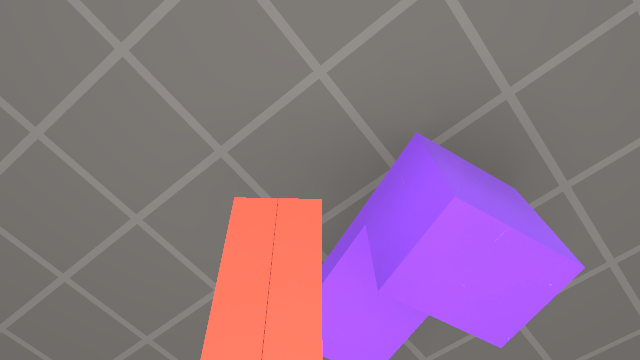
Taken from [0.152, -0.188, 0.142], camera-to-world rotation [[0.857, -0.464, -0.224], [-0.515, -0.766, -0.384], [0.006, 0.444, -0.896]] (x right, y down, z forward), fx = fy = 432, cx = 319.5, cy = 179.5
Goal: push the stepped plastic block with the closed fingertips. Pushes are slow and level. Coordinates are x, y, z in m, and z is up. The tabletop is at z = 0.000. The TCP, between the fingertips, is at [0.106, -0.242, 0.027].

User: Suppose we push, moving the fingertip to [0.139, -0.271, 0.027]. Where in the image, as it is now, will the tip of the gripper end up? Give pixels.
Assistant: [417, 236]

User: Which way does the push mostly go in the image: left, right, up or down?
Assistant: right

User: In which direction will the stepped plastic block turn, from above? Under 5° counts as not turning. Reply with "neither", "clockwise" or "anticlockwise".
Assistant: clockwise

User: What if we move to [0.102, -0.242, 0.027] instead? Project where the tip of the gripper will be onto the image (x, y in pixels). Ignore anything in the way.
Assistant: [268, 221]
